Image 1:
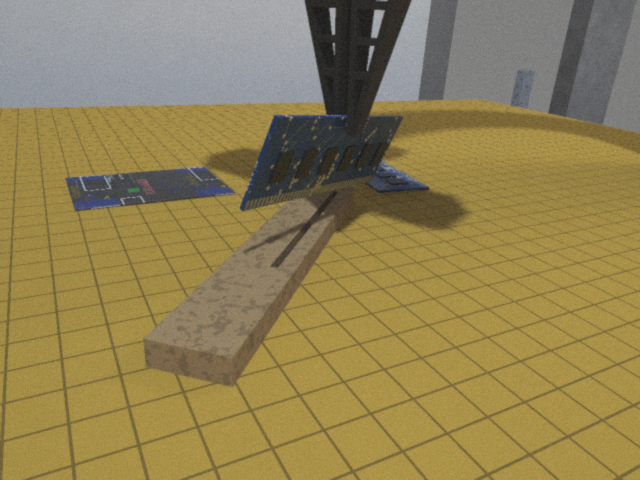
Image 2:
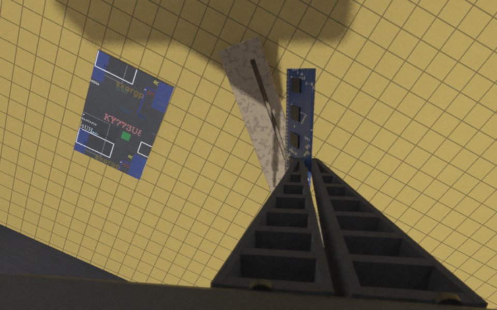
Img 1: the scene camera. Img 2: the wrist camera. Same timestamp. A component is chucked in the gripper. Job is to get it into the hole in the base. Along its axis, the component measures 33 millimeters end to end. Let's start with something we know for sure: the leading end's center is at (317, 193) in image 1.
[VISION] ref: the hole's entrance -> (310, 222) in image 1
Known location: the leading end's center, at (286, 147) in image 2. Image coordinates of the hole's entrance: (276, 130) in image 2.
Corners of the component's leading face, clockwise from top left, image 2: (286, 72), (289, 72), (286, 212), (283, 213)
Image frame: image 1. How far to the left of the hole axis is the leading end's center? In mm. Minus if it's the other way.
-2
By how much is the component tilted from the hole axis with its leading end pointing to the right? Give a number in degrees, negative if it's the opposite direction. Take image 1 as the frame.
-19
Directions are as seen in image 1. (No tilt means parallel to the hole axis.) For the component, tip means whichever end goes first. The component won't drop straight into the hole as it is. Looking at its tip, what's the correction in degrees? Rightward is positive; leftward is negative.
+19°
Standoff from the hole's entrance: 15 mm
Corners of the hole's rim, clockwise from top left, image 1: (332, 191), (338, 192), (278, 266), (270, 265)
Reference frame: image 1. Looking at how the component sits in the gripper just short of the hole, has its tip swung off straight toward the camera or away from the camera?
Its tip has swung 6° away from the camera.
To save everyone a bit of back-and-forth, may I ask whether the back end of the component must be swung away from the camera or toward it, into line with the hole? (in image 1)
Away
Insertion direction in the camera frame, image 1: [-0.06, 0.92, 0.39]
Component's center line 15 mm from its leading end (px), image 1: (332, 159)
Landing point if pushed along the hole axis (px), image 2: (285, 139)
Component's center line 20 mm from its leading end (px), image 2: (299, 157)
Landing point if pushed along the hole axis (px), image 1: (315, 229)
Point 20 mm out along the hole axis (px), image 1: (313, 175)
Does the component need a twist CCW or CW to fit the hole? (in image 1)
It needs a 20° twist CCW.
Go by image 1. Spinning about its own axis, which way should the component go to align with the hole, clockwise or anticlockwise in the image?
It should go anticlockwise.
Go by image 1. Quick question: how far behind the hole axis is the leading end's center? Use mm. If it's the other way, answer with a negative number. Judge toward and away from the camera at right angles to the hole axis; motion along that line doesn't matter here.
-8
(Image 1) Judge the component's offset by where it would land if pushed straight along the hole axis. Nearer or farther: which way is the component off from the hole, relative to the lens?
Nearer
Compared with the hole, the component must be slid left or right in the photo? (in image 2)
Left
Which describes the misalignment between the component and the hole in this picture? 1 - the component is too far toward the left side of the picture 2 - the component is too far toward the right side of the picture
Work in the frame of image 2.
2
